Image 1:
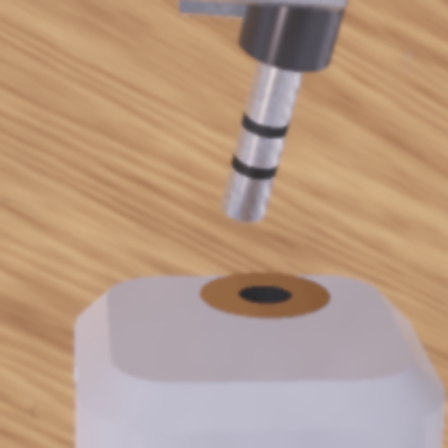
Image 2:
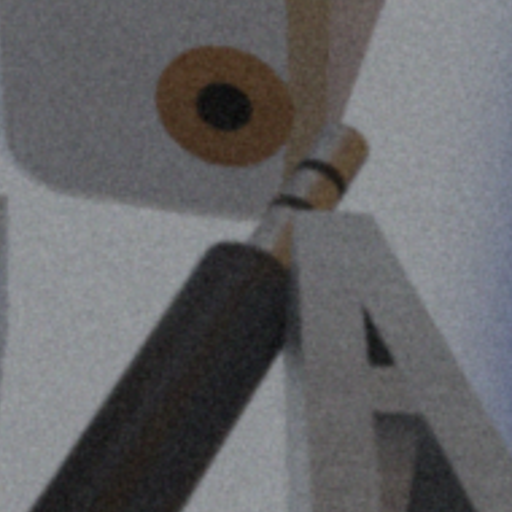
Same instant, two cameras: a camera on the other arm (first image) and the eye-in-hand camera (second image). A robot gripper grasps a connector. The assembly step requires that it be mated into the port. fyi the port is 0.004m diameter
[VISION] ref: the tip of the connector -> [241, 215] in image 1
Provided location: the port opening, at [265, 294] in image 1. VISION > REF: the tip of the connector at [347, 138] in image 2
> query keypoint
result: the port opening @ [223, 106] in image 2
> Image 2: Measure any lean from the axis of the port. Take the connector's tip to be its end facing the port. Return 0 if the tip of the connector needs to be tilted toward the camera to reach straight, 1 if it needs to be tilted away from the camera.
1
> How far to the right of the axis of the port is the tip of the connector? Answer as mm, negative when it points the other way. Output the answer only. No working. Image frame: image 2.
8
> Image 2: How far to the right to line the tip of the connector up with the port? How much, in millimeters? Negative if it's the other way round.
-8
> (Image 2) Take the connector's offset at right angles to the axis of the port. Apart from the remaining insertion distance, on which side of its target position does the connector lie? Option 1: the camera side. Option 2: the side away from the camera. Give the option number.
1
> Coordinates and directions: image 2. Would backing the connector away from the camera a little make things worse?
No
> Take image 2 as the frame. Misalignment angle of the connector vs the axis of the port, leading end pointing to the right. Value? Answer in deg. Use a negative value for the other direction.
9
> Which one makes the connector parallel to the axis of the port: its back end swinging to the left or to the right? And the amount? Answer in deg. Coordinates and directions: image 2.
right, 9°
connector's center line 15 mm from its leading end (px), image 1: [287, 37]
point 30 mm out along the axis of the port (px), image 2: [94, 391]
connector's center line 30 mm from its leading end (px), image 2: [125, 482]
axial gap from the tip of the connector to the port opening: 3 mm
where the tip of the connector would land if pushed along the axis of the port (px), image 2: [356, 112]
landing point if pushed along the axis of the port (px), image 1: [240, 254]
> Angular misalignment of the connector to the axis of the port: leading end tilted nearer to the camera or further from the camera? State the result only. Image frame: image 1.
further
